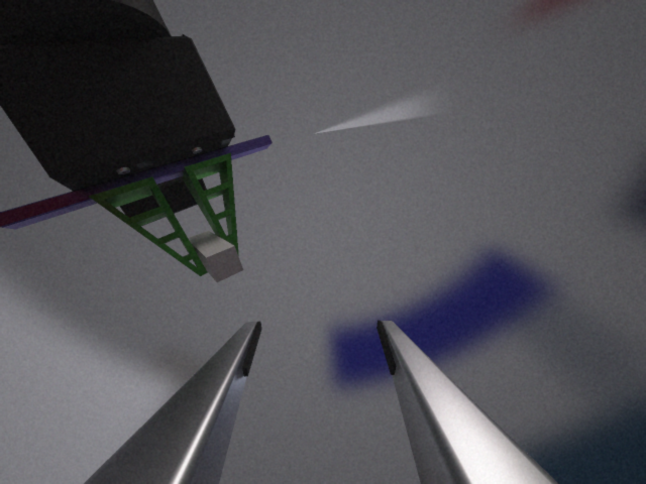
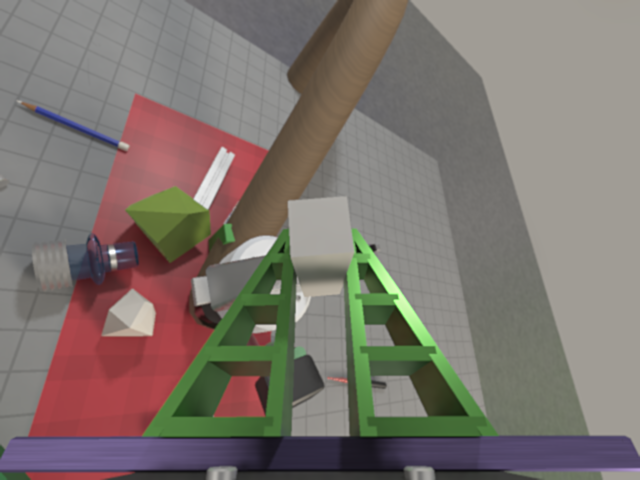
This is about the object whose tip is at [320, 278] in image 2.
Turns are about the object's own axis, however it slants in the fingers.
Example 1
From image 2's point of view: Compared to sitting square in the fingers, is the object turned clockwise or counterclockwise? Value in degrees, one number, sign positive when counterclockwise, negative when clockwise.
5
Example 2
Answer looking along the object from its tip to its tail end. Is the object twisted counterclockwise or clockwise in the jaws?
Clockwise
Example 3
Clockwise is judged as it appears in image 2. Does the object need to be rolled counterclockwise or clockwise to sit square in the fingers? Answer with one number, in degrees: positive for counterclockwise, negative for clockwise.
-5
